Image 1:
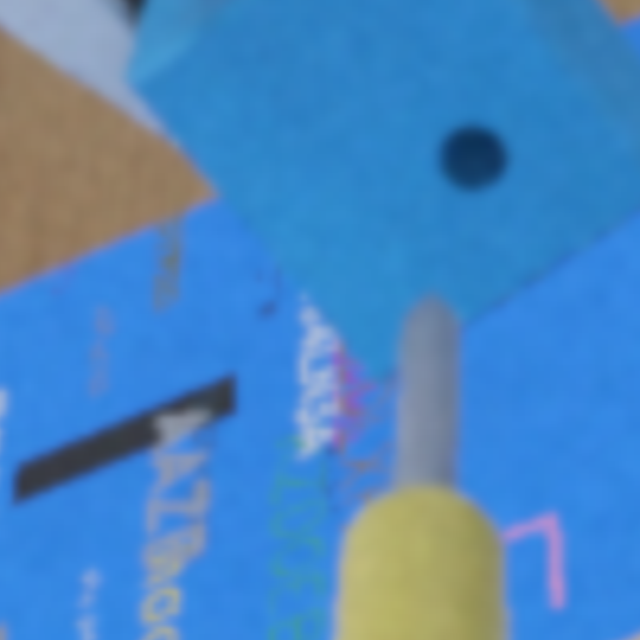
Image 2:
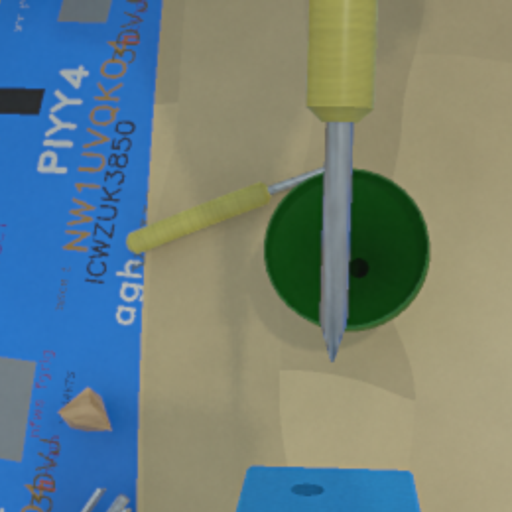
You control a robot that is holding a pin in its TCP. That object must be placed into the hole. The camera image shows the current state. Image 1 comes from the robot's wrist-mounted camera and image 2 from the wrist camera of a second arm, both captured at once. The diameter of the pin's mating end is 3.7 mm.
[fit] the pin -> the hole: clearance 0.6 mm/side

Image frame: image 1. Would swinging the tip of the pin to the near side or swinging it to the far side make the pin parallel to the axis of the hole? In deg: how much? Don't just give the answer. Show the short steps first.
Tip at (432, 294)
30 mm back along its center line: (425, 511)
If it were straight, that would be at (425, 511)
The difference has a component of 0.0 px to the near side
At about 15.57 px/mm, that's 0.0 / 15.57 = 0.0 mm
Its rear end leans asin(0.0 / 30) = 0° that way
Final answer: 0°
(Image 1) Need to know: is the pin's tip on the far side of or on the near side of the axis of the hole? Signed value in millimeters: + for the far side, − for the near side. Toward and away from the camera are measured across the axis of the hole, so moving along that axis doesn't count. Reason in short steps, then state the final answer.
Image 1: tip at (432, 294), hole at (472, 158)
Image 2: tip at (332, 361), hole at (307, 489)
Let g be the gap along the axis, d the offset away from image 1's camera, and s the offset to the right in image 1
s ≈ -2.5 mm
In image 1 it looks 8.9 mm out along the axis: 0.37 g + 0.93 d + 0.01 s = 8.9
In image 2 it looks 18.2 mm out along the axis: 0.94 g + 0.28 d + 0.22 s = 18.2
Solving: g = 19.4 mm, d = 1.9 mm
Final answer: +1.9
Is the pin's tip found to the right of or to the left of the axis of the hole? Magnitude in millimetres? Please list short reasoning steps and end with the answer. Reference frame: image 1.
Tip at (432, 294), hole at (472, 158)
Gap along the axis ≈ 19.5 mm
Pushed straight in, it lands at (436, 182)
Its miss has a component of 35.4 px left
Scale that way ≈ 14.12 px/mm
Offset = 35.4 / 14.12 = 2.5 mm
Final answer: Left, 2.5 mm
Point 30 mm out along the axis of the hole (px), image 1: (471, 336)
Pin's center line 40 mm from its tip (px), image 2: (341, 76)
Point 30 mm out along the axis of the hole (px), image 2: (311, 287)
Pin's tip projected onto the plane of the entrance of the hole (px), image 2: (328, 490)
